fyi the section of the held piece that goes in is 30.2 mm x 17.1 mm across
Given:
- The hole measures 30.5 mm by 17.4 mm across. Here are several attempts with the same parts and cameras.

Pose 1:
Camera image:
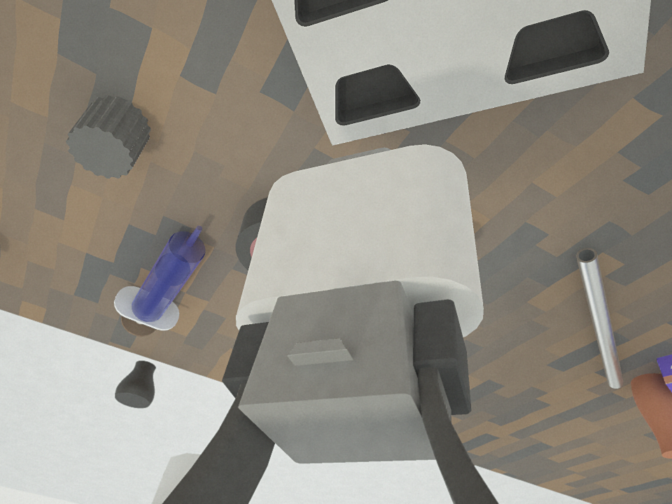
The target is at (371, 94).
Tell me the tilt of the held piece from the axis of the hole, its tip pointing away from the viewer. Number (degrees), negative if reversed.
0

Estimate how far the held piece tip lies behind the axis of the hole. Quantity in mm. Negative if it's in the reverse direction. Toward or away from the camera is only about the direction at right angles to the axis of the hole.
0.0
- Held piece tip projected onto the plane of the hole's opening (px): (371, 94)
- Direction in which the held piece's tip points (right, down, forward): [0.09, -0.74, 0.66]
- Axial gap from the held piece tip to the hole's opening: 44.7 mm

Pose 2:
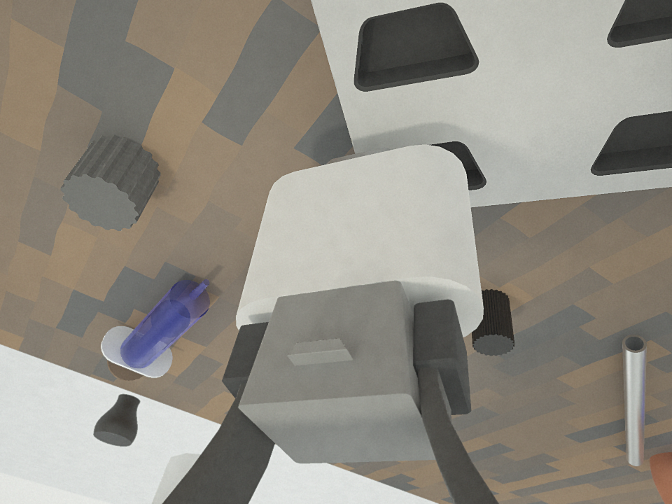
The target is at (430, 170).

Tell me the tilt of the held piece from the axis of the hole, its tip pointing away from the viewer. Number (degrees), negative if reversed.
0

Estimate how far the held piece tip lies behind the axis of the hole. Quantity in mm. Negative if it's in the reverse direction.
-1.4
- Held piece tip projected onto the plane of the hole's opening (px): (366, 164)
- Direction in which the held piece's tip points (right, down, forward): [0.09, -0.74, 0.66]
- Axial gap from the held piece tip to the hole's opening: 5.1 mm

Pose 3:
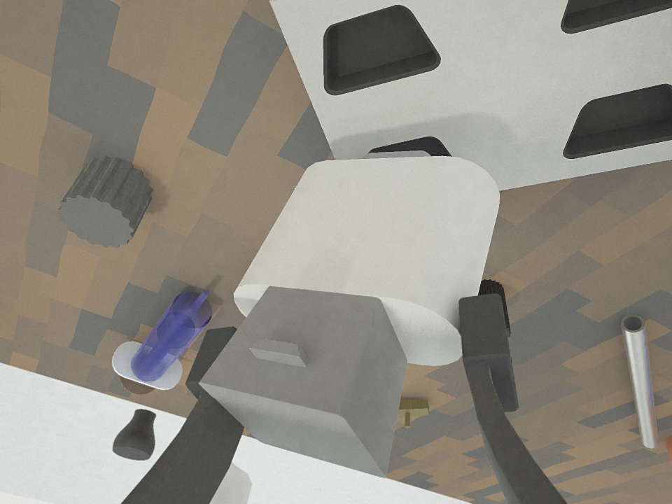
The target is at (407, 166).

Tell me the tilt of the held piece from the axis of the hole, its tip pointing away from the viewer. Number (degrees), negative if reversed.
-3

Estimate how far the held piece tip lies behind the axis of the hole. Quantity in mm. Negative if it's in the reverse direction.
-5.9
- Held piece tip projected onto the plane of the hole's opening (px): (402, 151)
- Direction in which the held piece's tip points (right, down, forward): [0.35, -0.75, 0.56]
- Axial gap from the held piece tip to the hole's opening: 10.5 mm

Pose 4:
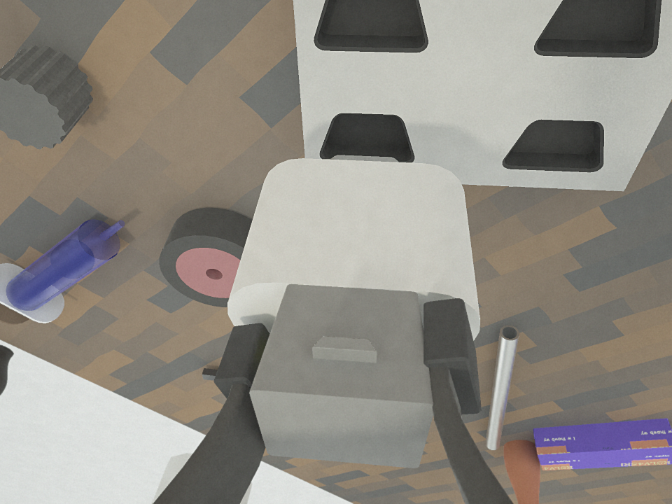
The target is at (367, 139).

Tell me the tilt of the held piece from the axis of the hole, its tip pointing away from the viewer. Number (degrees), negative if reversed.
0

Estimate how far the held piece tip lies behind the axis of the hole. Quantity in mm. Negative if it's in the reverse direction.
0.0
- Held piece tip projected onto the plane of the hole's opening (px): (367, 139)
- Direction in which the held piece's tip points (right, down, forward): [0.09, -0.73, 0.68]
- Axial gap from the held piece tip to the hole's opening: 20.2 mm

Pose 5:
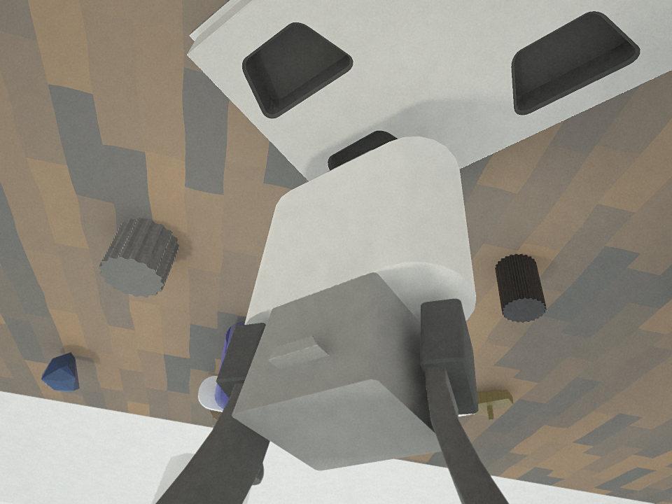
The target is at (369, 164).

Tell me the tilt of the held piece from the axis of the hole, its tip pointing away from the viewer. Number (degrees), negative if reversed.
2

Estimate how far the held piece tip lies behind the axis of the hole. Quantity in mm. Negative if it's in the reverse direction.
-2.2
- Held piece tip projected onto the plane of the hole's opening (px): (365, 158)
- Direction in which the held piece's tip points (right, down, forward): [0.09, -0.72, 0.69]
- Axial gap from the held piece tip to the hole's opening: 10.5 mm

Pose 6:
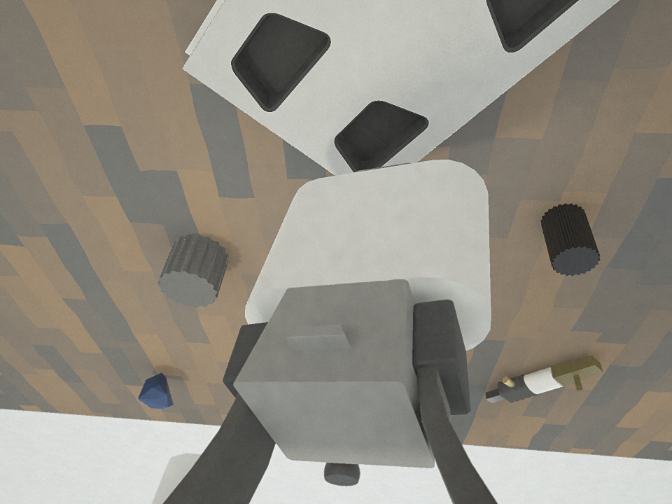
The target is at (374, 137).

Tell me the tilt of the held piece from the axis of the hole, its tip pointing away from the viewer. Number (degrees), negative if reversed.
5

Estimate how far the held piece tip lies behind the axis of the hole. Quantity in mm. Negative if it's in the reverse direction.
5.5
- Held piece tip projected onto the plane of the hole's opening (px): (390, 152)
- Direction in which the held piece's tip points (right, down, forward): [0.20, -0.67, 0.71]
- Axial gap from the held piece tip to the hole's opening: 18.5 mm

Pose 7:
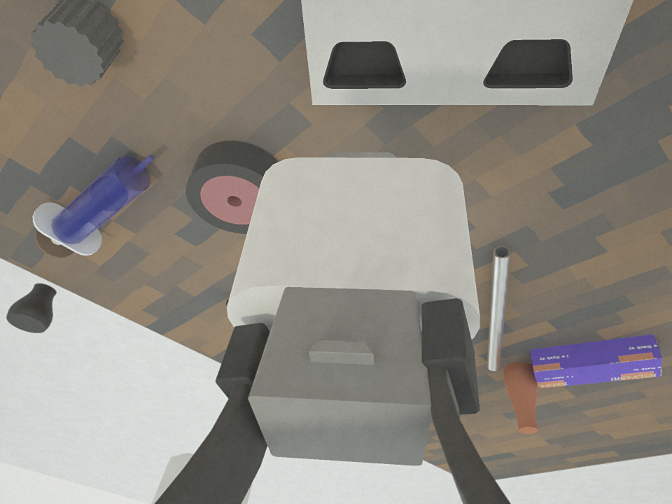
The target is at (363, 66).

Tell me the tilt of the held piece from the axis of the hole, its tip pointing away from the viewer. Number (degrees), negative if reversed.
2

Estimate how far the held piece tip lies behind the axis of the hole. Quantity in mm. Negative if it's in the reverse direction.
-0.3
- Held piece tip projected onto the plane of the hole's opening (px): (370, 65)
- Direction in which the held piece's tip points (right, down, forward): [0.08, -0.75, 0.66]
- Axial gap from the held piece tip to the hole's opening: 60.9 mm

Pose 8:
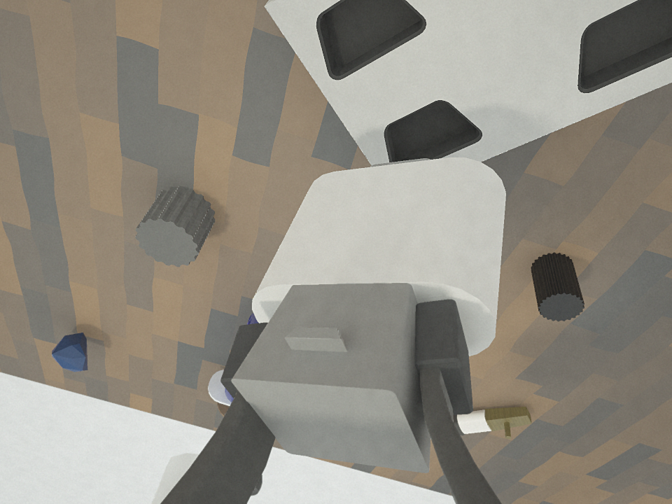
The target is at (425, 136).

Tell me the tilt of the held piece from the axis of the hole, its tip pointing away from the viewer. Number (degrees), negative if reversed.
-2

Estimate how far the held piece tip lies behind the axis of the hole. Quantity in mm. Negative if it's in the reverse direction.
3.9
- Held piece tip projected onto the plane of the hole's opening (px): (408, 146)
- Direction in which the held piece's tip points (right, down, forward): [0.28, -0.69, 0.67]
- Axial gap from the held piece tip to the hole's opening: 21.3 mm
